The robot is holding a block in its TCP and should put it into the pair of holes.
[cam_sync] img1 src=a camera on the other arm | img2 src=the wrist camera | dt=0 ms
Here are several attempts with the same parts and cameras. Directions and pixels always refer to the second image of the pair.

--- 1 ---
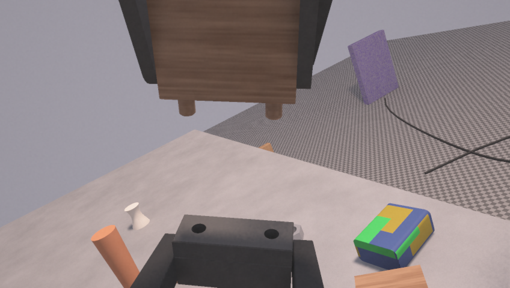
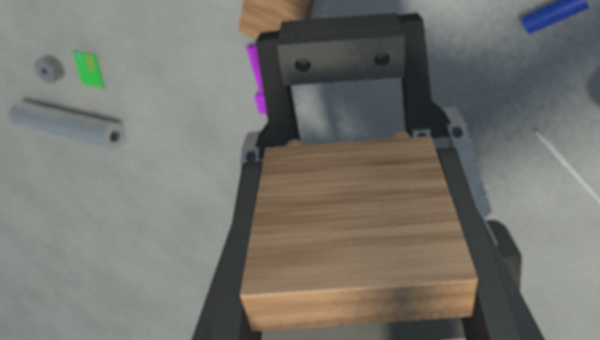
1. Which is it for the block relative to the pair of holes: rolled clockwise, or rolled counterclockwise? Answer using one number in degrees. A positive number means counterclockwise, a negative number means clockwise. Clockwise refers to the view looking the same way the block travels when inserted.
0.0

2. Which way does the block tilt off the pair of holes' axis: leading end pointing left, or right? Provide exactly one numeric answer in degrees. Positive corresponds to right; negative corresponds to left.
0.0

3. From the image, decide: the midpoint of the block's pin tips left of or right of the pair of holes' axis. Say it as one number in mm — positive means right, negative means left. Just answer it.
0.0

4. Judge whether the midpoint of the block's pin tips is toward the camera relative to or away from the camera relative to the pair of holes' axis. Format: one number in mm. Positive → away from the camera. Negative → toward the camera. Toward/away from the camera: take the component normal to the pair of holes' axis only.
0.0

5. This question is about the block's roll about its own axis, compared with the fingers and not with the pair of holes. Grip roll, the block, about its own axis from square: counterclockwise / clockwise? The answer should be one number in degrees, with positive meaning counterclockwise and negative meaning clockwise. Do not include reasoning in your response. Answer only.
0.0
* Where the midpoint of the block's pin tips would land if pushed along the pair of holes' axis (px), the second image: (342,62)
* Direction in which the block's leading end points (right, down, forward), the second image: [-0.03, -0.56, 0.83]

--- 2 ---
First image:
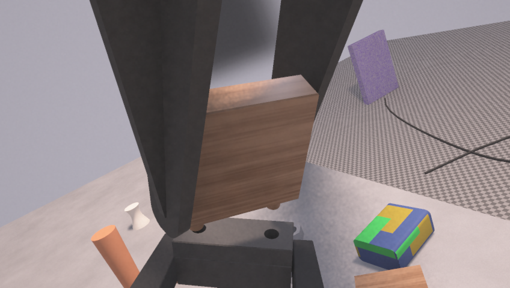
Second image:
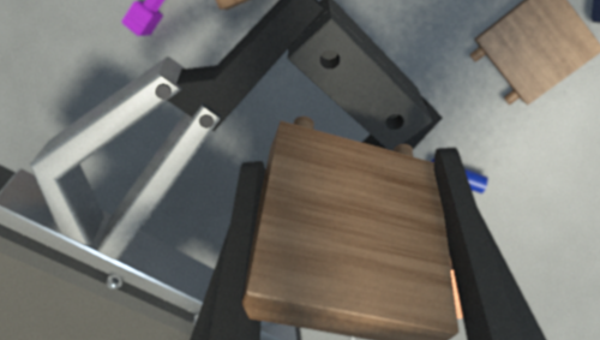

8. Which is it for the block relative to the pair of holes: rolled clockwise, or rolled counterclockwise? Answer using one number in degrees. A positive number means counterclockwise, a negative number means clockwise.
28.2

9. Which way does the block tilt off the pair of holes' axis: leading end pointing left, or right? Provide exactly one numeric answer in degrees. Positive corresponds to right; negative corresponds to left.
8.4

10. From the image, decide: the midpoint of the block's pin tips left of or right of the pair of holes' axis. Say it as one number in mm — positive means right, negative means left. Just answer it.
-5.1

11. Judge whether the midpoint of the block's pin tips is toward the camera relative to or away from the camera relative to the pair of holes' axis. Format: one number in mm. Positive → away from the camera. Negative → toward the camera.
5.5

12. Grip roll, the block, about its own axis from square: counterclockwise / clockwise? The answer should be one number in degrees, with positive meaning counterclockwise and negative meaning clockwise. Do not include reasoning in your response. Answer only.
-22.8
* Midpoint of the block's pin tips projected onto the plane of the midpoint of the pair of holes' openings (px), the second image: (350,110)
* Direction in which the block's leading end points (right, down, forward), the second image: [0.04, -0.70, 0.71]

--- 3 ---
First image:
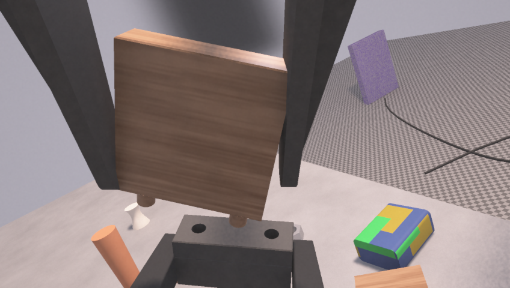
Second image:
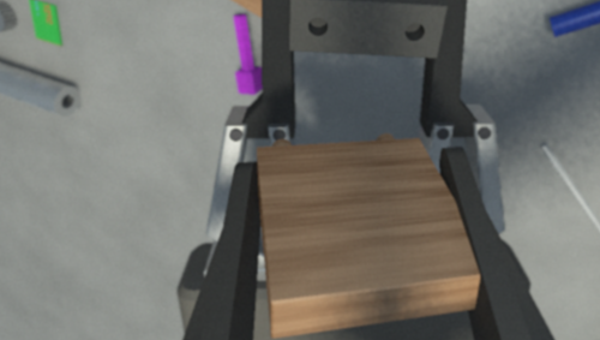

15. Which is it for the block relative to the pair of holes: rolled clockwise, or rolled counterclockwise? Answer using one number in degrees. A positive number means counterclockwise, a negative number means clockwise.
-0.7

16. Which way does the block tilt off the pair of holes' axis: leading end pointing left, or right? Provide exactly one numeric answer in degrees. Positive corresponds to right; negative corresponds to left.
-9.8

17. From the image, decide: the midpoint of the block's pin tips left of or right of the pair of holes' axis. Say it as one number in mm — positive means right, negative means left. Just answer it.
-12.8

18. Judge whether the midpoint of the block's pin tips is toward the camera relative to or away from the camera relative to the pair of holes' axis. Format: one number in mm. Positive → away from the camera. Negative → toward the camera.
21.8

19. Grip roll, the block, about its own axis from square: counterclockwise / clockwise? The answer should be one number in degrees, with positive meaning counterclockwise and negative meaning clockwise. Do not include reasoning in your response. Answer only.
-8.7
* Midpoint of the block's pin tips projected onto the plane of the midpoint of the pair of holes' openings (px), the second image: (332,94)
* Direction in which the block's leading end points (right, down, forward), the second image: [-0.20, -0.56, 0.80]

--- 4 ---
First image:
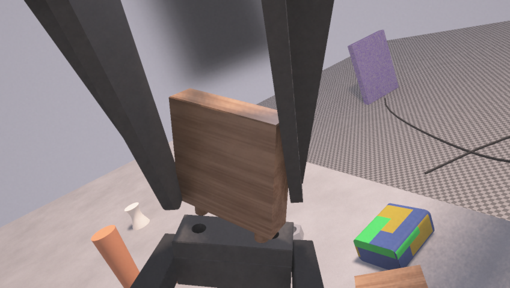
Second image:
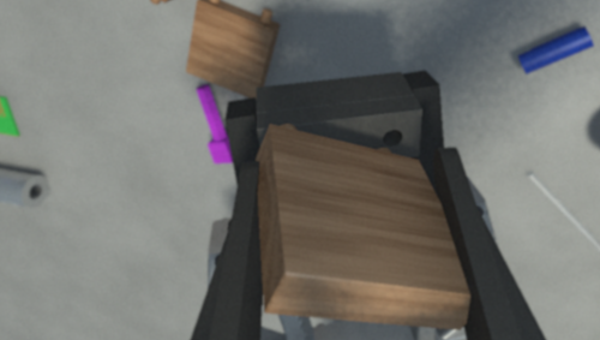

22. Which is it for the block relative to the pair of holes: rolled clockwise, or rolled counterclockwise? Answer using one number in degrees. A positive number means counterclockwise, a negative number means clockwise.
-25.4

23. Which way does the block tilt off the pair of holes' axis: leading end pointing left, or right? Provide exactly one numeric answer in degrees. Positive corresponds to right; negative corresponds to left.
-1.3

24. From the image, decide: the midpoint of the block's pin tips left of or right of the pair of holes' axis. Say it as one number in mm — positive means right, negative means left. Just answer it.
-1.8

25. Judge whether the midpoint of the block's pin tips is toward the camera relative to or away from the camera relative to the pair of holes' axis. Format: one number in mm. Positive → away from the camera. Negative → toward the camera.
-2.1

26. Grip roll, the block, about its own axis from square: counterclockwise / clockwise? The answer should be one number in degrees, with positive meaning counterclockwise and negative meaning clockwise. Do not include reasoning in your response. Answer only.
-27.4
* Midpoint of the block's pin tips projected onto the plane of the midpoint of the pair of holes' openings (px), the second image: (335,140)
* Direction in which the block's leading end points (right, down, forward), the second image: [-0.19, -0.55, 0.81]

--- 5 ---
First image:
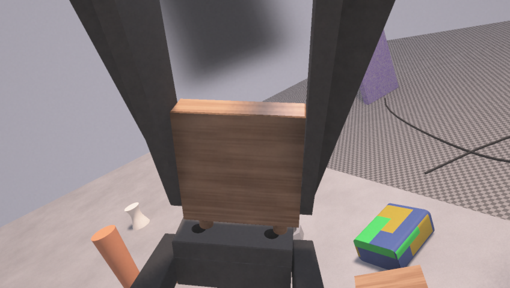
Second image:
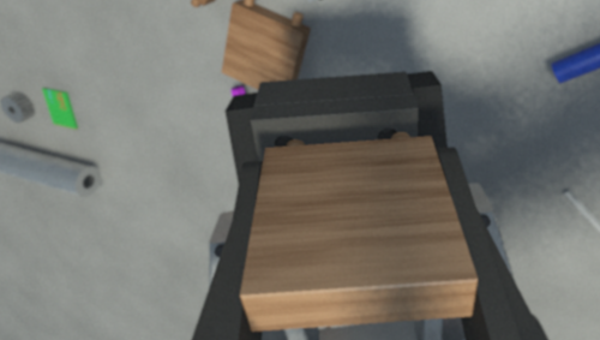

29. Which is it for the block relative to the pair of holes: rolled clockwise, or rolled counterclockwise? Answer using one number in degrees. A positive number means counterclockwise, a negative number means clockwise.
0.0

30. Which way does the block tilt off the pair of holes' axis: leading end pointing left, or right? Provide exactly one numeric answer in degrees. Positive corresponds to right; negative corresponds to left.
-0.1

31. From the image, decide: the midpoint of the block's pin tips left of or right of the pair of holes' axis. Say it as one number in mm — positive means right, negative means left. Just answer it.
3.4

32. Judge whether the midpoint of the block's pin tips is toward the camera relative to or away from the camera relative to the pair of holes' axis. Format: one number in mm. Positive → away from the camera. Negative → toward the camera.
-0.2

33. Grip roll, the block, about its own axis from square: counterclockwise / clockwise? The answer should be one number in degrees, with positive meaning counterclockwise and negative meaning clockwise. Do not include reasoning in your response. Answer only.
0.0
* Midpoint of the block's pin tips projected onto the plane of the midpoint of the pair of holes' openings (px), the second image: (347,139)
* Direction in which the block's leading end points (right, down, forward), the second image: [-0.03, -0.56, 0.83]

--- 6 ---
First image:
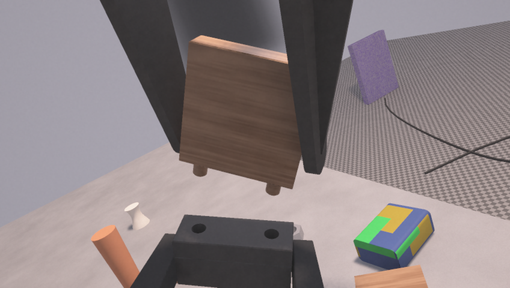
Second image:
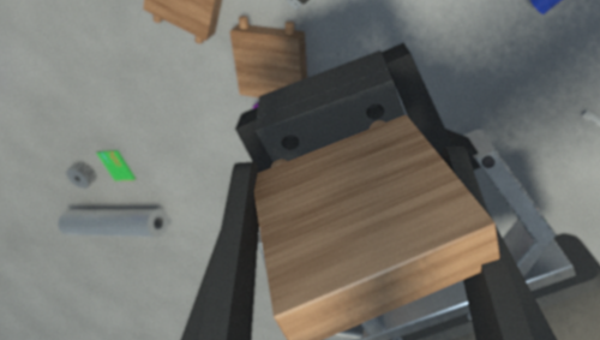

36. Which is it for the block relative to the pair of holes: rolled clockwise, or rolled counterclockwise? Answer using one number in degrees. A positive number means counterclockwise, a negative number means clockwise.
-4.6

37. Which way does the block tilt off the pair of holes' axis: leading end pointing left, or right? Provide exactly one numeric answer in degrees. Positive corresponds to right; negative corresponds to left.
-9.5

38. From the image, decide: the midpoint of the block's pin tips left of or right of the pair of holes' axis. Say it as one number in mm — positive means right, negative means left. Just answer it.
-1.7

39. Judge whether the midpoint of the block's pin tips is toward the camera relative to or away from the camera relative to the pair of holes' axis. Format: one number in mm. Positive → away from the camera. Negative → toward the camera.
-6.0

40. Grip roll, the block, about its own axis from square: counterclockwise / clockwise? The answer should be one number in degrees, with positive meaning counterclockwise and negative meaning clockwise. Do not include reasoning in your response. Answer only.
12.4
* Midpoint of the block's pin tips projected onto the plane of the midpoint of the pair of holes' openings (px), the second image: (325,112)
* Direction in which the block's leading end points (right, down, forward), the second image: [-0.25, -0.46, 0.85]
